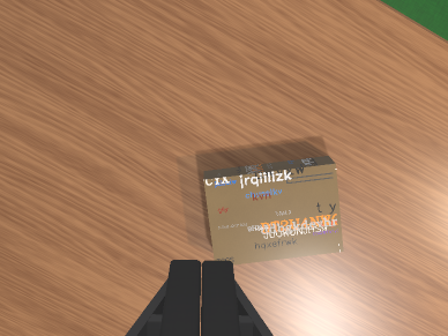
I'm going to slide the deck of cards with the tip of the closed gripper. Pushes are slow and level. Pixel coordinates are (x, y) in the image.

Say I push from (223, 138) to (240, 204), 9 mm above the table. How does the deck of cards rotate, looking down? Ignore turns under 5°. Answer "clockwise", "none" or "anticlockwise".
anticlockwise

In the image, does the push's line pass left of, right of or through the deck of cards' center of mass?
Left of it

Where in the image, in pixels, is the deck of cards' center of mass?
(272, 210)

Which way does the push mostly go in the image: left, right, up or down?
down
